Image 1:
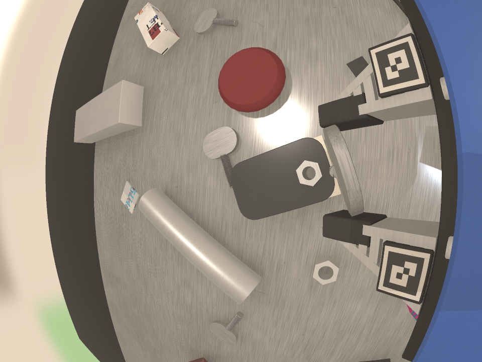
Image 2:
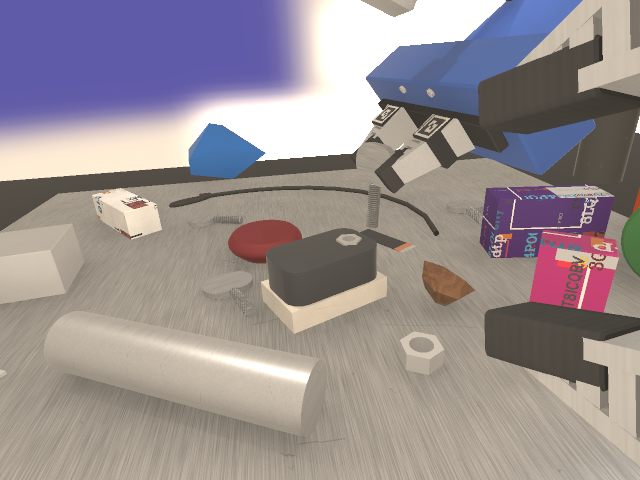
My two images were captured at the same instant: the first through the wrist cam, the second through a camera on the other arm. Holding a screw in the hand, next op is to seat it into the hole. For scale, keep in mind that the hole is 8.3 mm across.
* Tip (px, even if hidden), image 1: (335, 170)
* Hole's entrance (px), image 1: (308, 173)
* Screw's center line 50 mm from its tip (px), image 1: (347, 170)
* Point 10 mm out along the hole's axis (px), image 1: (306, 173)
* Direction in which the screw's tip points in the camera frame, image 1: [0.35, -0.04, 0.93]
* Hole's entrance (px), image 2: (348, 238)
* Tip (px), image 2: (372, 226)
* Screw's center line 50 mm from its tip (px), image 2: (377, 148)
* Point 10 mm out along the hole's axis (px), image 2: (348, 224)
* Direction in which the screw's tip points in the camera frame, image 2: [-0.01, 0.92, 0.39]
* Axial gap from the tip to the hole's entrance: 5.2 mm
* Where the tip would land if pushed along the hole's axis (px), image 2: (372, 234)
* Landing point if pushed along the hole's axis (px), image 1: (335, 170)
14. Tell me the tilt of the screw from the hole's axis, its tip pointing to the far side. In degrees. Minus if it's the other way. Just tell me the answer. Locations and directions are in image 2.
-1
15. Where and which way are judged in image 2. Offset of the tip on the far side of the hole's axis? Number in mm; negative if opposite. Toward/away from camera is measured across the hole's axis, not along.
6.6
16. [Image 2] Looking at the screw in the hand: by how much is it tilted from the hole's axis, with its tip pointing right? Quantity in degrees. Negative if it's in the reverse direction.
-3
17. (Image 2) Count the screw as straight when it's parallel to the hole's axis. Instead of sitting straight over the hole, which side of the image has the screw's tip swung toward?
Left
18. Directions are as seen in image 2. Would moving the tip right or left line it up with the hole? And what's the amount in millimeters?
Left, 15.0 mm
